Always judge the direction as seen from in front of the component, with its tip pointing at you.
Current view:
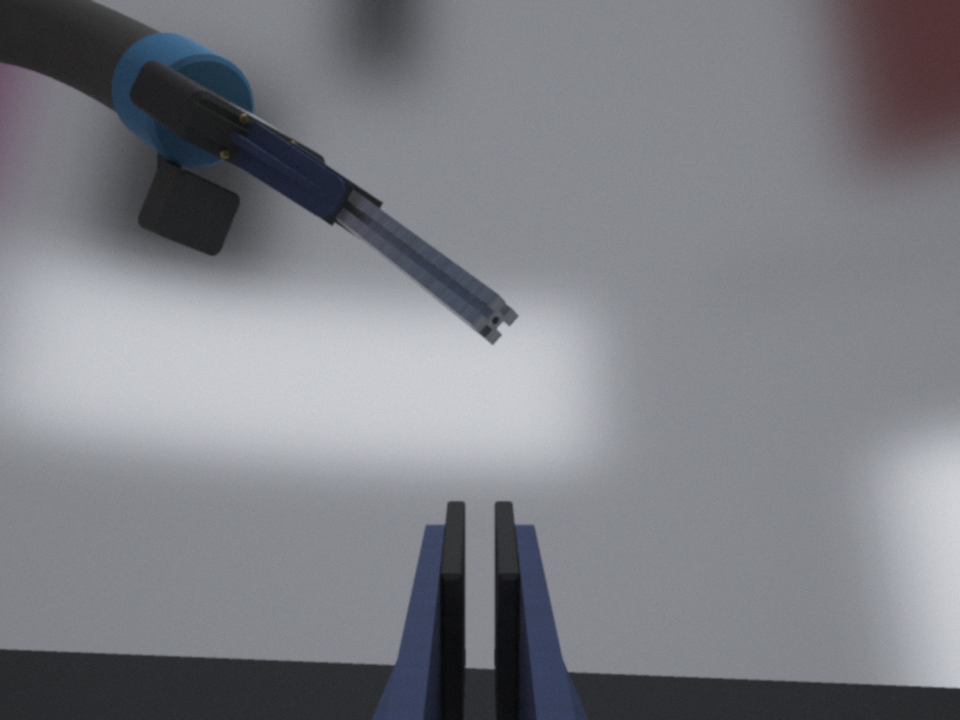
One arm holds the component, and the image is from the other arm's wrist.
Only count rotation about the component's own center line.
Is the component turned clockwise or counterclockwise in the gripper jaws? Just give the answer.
Clockwise
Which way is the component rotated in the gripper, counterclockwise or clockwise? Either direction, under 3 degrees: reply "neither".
Clockwise
